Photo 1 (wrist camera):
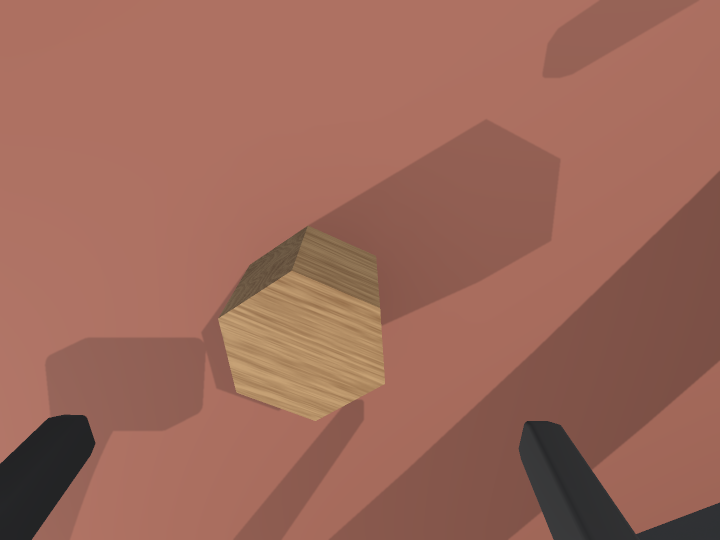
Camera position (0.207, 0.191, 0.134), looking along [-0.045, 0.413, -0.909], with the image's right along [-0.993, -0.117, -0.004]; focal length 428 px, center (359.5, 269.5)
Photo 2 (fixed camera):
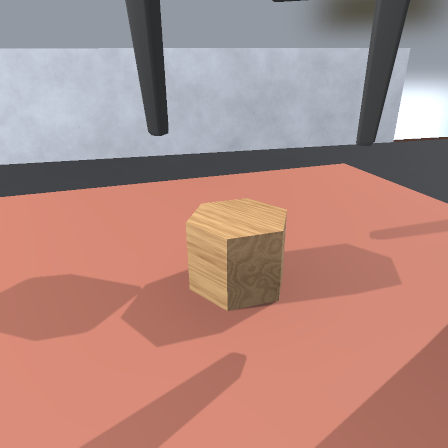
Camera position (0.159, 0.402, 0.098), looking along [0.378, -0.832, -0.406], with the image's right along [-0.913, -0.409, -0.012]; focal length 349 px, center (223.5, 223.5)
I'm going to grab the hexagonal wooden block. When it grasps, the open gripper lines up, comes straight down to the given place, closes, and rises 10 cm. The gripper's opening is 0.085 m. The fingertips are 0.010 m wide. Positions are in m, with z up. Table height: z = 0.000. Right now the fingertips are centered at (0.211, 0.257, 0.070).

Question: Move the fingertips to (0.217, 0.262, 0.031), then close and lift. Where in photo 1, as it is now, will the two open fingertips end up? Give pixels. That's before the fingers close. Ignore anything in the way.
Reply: (150, 338) and (447, 342)

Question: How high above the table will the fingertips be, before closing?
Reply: 0.031 m

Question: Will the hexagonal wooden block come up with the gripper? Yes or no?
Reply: Yes

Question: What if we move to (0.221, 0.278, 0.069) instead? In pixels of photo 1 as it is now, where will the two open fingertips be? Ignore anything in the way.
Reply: (61, 491) and (447, 496)

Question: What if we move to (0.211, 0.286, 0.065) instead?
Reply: (121, 506) and (480, 510)

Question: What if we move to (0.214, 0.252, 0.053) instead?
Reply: (116, 356) and (485, 361)

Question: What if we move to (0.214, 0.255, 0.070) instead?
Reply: (73, 423) and (507, 429)
